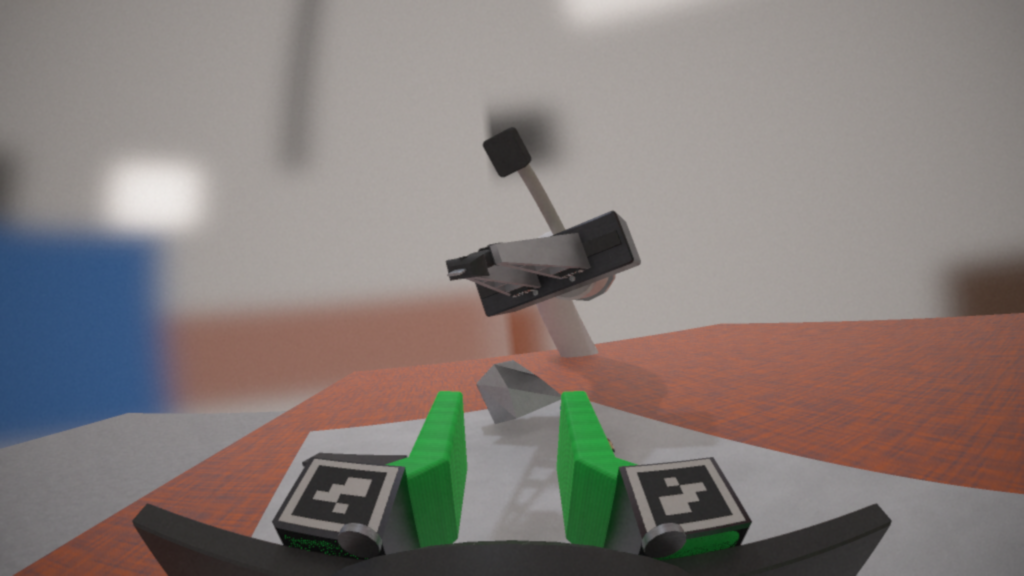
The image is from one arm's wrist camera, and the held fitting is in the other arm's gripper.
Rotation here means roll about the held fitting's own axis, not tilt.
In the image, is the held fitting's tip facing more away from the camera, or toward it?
Toward
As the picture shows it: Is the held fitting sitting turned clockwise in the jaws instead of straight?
Yes
